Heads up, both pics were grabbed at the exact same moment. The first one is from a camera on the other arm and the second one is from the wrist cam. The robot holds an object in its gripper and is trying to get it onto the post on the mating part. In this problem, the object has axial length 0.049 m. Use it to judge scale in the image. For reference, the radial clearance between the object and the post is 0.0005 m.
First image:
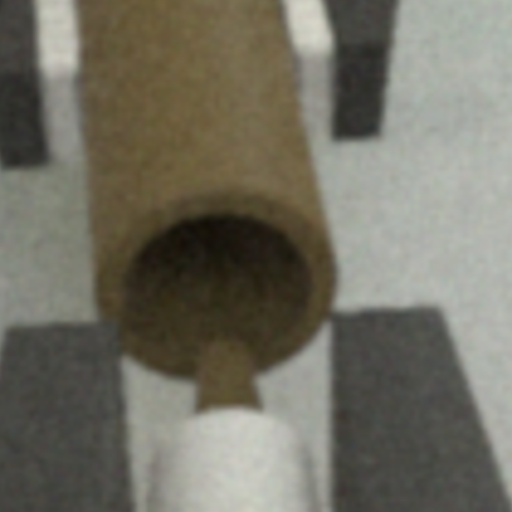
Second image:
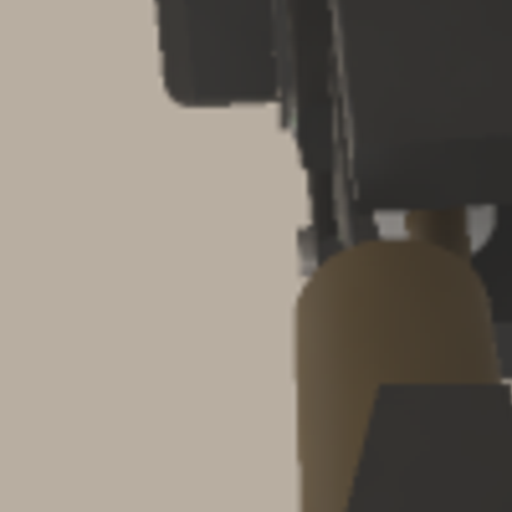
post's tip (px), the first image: [225, 359]
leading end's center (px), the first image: [217, 292]
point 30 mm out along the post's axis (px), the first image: [213, 90]
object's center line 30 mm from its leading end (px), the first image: [177, 19]
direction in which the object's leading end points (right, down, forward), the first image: [0.10, 0.65, -0.75]
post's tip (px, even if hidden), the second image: [451, 309]
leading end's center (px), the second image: [391, 315]
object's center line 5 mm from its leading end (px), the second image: [396, 362]
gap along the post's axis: 0.5 mm
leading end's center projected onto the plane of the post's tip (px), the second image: [391, 310]
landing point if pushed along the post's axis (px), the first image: [217, 298]
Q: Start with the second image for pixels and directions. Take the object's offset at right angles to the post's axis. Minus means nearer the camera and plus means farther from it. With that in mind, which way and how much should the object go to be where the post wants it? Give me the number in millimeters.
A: +0.7 mm
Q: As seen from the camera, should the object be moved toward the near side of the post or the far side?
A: far
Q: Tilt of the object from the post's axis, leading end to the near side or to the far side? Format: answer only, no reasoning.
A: far side
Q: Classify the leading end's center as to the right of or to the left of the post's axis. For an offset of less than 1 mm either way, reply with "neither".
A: left
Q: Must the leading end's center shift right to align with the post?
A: yes
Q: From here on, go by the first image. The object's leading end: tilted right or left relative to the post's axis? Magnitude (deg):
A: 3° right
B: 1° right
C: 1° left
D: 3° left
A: A
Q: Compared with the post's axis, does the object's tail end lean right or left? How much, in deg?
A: left, 3°
